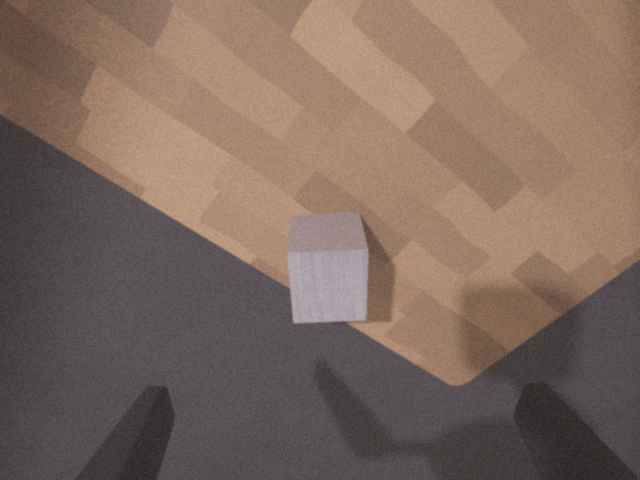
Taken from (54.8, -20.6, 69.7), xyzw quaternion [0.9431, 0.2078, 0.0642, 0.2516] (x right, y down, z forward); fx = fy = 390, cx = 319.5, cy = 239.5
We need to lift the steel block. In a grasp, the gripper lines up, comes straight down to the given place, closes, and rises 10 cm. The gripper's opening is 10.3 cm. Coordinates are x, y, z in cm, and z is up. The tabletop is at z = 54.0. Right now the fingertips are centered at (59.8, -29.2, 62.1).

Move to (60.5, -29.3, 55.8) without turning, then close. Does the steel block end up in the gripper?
Yes.

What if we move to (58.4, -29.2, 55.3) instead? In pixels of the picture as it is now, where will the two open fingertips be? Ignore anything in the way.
(188, 261) and (423, 260)

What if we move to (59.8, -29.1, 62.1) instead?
(171, 401) and (519, 398)

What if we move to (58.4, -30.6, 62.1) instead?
(111, 418) and (450, 415)

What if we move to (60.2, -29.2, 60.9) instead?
(194, 374) and (511, 372)

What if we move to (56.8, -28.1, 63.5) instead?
(36, 392) and (476, 389)

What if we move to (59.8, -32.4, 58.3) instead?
(179, 371) and (426, 369)

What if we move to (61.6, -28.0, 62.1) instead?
(243, 393) and (594, 391)
